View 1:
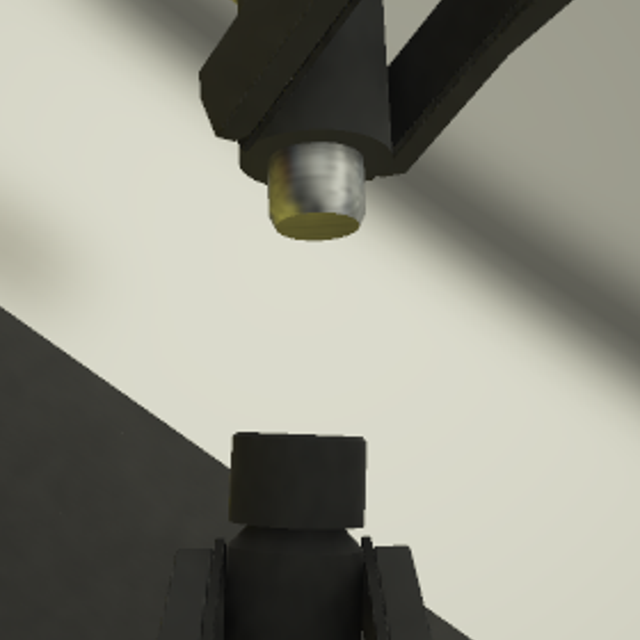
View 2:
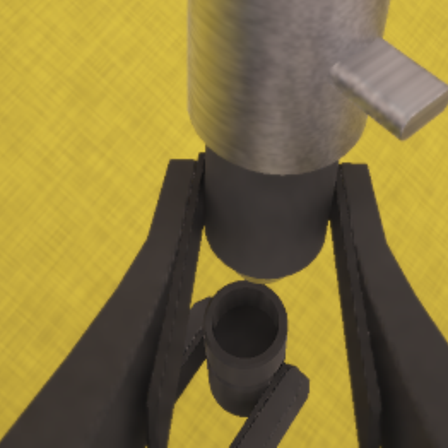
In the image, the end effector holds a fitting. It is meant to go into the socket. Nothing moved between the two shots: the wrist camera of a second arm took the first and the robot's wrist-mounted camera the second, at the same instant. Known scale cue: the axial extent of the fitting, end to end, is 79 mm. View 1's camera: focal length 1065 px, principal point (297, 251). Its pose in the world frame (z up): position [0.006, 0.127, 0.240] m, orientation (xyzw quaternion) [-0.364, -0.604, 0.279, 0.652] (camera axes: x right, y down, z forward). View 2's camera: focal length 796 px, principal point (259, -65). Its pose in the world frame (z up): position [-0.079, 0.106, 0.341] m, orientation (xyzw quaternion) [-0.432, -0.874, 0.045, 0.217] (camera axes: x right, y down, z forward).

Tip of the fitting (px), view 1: (317, 227)
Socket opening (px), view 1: (299, 434)
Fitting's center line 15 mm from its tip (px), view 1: (312, 80)
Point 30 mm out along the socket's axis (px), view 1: (312, 102)
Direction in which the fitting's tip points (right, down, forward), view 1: [0.03, 0.95, -0.32]
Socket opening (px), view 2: (245, 321)
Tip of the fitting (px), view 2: (262, 254)
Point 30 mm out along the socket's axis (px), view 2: (244, 219)
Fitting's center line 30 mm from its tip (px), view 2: (279, 78)
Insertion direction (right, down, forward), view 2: [-0.01, 0.72, 0.70]
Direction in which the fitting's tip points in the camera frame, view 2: [-0.06, 0.82, 0.58]
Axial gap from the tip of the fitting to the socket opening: 18.8 mm
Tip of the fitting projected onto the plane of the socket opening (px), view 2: (260, 314)
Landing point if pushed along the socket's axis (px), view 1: (309, 434)
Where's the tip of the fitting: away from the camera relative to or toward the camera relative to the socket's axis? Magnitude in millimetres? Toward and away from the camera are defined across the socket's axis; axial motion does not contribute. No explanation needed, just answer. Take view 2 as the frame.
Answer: Away, 1.0 mm
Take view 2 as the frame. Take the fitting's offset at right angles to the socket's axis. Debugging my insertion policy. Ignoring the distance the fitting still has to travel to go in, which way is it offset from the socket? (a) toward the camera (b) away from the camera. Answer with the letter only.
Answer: b
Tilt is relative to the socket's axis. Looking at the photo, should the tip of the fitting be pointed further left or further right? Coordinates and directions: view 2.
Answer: It should be pointed further right.
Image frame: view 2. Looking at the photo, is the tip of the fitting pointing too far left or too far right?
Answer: It's pointing too far left.
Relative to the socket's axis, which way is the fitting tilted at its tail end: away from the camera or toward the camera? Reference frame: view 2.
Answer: Away
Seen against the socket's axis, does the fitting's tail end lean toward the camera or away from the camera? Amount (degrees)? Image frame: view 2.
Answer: Away, 9 degrees
